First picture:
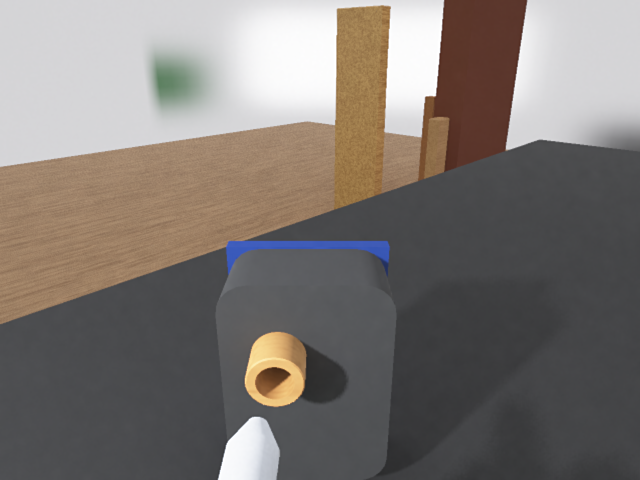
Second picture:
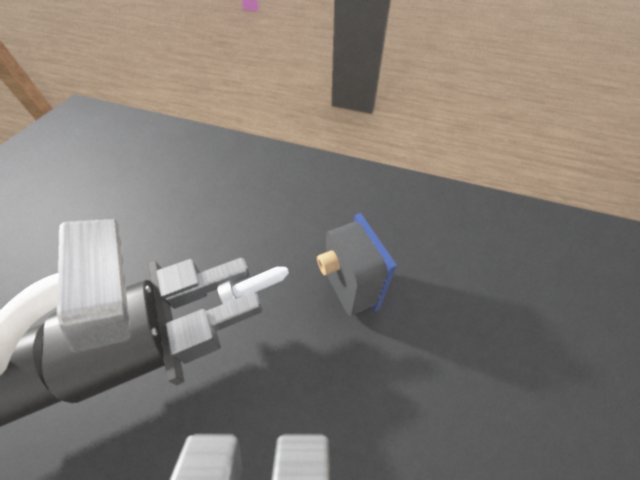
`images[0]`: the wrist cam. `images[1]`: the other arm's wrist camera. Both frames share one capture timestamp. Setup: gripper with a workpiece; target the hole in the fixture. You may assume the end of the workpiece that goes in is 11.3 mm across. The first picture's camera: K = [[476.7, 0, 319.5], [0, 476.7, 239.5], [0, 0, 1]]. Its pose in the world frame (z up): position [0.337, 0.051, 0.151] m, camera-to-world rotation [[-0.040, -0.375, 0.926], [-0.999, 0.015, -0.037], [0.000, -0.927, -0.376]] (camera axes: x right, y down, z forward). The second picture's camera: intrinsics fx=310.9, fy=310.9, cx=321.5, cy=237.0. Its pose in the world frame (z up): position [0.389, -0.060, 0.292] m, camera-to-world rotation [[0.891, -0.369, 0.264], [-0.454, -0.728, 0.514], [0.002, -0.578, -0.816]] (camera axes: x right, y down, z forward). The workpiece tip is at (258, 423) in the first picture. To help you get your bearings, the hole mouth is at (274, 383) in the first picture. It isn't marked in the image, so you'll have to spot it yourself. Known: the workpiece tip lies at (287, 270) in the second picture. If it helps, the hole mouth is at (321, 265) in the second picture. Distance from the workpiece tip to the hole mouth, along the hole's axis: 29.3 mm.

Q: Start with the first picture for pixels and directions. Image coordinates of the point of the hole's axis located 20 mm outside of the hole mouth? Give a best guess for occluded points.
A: (267, 435)
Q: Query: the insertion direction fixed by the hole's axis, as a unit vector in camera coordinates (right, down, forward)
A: [0.00, -0.38, 0.93]
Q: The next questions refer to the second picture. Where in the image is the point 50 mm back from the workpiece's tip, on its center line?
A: (228, 295)
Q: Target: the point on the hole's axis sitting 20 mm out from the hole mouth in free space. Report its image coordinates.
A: (299, 274)
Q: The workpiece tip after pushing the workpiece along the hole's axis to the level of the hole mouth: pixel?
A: (320, 257)
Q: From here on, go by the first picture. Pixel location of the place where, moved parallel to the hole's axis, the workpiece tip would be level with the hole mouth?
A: (270, 346)
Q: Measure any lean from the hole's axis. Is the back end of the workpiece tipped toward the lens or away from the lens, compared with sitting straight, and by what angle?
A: Away from the lens, 9°
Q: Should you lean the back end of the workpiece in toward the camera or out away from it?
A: toward
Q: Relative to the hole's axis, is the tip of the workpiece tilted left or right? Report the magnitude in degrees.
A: Right, 1 deg
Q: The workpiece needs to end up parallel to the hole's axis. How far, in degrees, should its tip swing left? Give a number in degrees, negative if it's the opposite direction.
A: 1
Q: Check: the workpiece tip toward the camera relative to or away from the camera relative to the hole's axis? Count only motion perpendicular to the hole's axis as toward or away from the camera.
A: Toward
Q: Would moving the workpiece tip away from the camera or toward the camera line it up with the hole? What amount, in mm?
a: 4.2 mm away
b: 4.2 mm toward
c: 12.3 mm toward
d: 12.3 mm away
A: d
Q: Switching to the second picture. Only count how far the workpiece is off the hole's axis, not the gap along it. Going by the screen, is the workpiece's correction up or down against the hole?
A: The correction is down on the screen.
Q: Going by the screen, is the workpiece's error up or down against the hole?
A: The error is up on the screen.
